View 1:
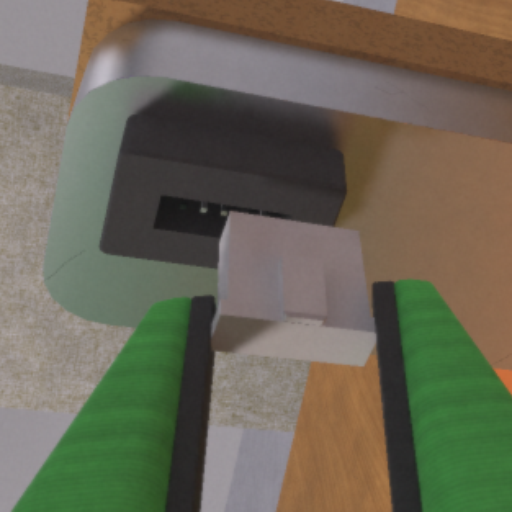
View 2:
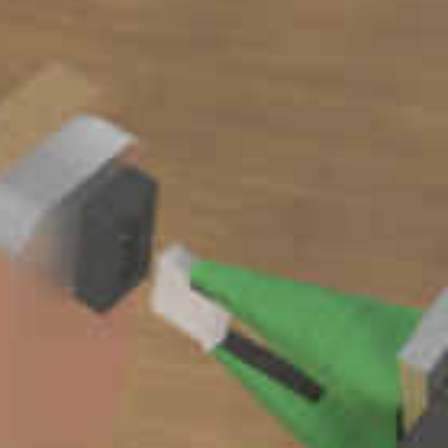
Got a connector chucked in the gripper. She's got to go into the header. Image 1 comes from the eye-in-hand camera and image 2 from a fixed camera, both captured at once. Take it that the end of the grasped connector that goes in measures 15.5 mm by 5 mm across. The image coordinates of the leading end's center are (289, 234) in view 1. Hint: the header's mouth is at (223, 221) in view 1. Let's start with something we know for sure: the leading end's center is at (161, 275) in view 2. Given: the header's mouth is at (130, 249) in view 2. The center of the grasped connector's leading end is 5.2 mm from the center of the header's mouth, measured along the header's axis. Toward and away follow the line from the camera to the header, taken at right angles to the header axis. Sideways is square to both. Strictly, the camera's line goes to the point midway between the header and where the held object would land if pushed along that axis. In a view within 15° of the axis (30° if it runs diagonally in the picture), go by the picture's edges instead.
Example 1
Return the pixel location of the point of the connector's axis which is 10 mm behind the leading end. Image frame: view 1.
(293, 300)

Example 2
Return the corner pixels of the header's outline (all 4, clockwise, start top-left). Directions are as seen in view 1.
(161, 194), (292, 215), (281, 247), (152, 228)

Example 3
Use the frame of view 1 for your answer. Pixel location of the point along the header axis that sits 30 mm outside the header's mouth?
(206, 442)

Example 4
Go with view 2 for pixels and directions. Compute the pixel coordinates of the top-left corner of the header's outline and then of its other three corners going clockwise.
(125, 228), (141, 214), (136, 270), (120, 284)

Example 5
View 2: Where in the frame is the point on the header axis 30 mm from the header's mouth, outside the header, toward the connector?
(254, 323)

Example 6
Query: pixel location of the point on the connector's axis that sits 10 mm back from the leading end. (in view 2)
(201, 301)

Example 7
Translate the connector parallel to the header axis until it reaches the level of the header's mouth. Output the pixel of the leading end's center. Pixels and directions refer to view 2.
(141, 263)

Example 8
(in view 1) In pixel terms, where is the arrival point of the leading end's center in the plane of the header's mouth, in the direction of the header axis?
(289, 204)

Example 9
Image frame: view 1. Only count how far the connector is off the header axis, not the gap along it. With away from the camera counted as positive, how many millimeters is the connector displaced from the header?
-2.8 mm

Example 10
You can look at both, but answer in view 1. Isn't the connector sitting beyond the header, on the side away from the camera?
No

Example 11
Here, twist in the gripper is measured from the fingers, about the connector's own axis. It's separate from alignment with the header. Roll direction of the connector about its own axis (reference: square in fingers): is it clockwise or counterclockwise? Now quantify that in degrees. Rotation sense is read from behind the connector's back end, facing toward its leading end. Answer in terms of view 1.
20 degrees clockwise

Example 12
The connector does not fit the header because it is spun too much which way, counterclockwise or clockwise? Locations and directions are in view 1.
clockwise

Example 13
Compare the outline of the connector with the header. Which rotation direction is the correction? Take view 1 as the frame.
Counterclockwise

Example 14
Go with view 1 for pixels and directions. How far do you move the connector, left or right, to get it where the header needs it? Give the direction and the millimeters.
8.0 mm left

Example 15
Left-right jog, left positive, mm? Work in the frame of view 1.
8.0 mm

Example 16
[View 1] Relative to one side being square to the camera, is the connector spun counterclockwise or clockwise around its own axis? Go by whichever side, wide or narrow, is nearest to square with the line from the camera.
clockwise

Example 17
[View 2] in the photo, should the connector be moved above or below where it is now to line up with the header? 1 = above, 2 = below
1

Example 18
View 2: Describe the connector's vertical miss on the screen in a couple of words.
Too far down
